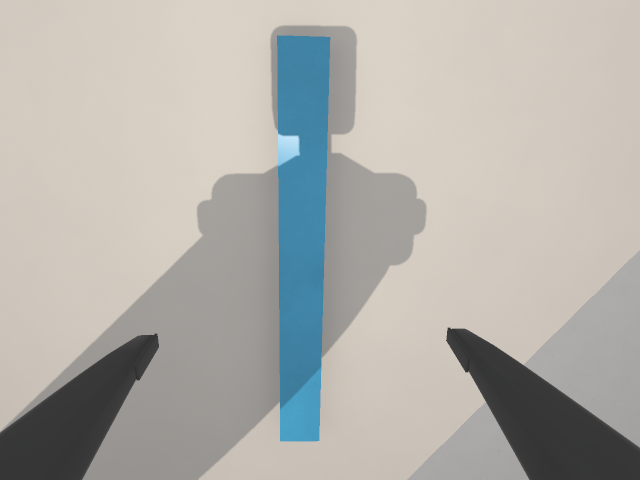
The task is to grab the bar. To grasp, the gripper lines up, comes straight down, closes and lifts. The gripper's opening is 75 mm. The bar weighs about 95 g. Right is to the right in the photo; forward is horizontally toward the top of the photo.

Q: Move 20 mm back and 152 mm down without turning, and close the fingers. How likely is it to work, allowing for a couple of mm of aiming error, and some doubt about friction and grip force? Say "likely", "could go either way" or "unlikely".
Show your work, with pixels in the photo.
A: Open fingertips: (241, 237) and (363, 235)
Their height above the table: 20 mm
Way in: clear.
Between the pads: nothing. They close 7 mm short of it.
Answer: unlikely

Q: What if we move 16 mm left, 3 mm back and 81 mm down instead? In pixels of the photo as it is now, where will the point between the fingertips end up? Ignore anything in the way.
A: (267, 248)

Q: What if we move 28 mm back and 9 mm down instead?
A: (305, 403)

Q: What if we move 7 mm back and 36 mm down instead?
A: (304, 299)
